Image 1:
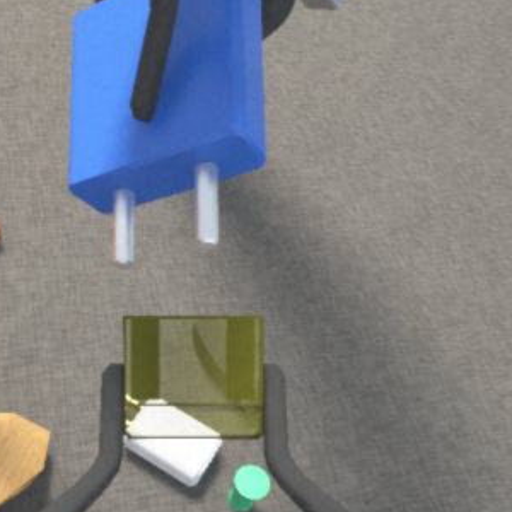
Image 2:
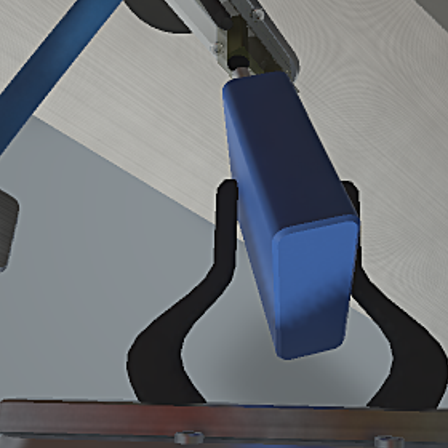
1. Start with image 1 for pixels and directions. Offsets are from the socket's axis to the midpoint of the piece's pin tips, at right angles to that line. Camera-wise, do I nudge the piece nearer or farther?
farther

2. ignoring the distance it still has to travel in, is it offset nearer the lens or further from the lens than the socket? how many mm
nearer the lens, 1.4 mm

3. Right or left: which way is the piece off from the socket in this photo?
It's off to the left.

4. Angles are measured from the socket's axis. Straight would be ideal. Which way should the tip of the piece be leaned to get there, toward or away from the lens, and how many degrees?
Away from the lens, 13°

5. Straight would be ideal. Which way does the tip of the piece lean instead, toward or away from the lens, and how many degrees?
Toward the lens, 13°
